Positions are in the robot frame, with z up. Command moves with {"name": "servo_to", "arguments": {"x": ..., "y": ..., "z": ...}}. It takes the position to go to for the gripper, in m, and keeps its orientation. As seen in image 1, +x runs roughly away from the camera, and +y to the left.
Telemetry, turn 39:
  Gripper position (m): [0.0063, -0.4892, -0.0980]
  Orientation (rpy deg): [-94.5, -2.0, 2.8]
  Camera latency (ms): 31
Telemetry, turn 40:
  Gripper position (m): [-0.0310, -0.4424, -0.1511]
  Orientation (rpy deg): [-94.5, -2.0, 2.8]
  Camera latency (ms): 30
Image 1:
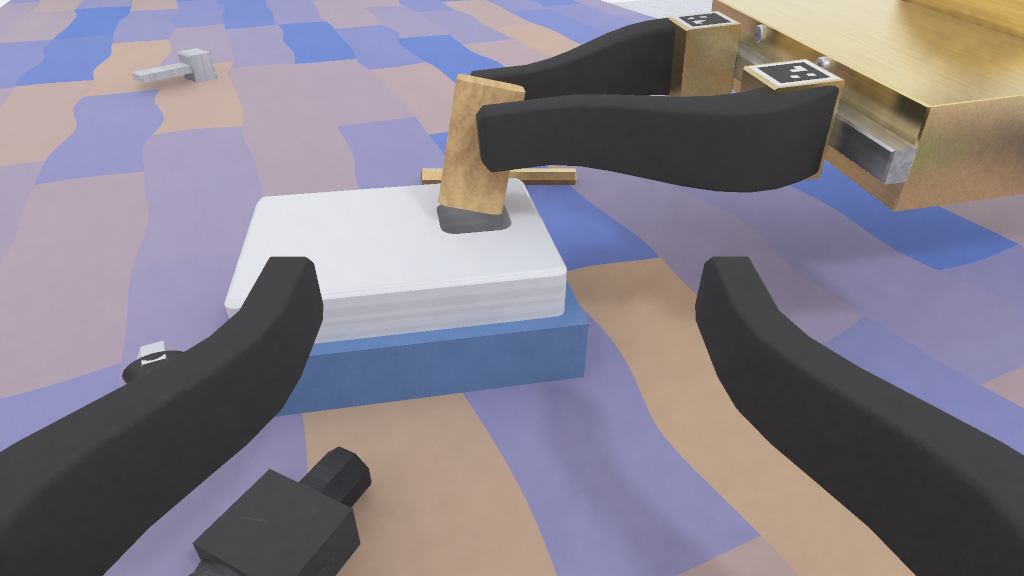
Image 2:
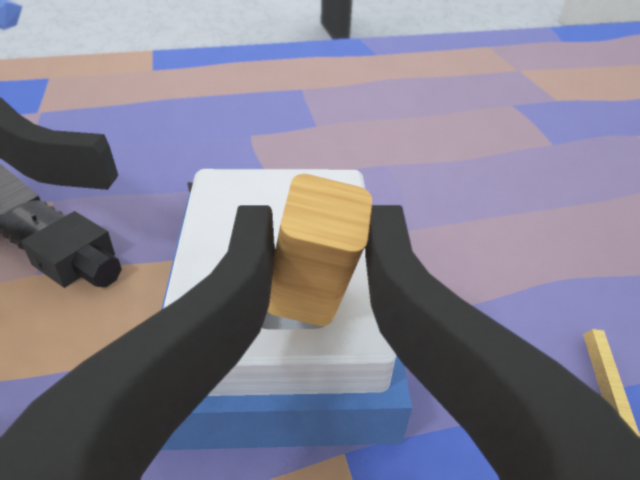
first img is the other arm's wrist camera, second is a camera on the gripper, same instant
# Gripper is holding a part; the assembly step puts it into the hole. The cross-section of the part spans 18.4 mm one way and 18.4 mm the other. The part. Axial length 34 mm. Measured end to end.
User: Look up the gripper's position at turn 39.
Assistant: [0.0063, -0.4892, -0.0980]

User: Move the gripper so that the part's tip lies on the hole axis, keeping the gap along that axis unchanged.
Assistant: {"name": "servo_to", "arguments": {"x": -0.0339, "y": -0.4430, "z": -0.1511}}

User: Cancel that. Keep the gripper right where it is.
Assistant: {"name": "servo_to", "arguments": {"x": -0.0310, "y": -0.4424, "z": -0.1511}}
